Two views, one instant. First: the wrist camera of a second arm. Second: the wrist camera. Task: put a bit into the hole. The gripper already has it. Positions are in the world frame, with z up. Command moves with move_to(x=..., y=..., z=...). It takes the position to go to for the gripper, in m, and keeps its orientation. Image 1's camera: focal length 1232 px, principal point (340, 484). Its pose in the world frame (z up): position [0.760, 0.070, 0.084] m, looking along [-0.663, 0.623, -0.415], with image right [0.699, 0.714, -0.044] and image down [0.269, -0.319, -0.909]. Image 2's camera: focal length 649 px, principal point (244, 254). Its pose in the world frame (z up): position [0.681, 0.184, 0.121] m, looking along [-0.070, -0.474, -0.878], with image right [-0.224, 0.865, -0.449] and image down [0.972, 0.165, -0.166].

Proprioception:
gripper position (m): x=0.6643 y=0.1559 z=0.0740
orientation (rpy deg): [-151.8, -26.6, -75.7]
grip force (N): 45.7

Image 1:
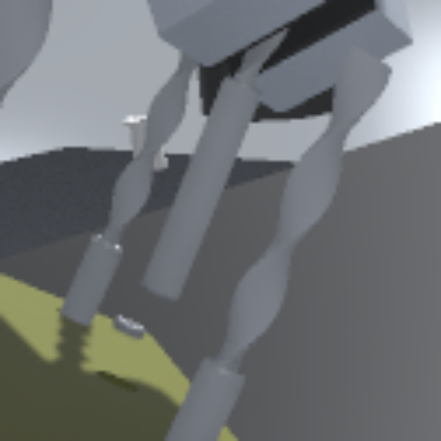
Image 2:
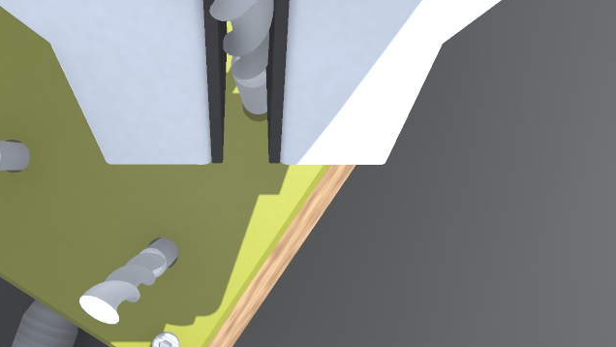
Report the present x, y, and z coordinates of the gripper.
x=0.6643 y=0.1559 z=0.0740

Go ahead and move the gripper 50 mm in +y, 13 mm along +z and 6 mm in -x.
move_to(x=0.6583, y=0.2059, z=0.0870)
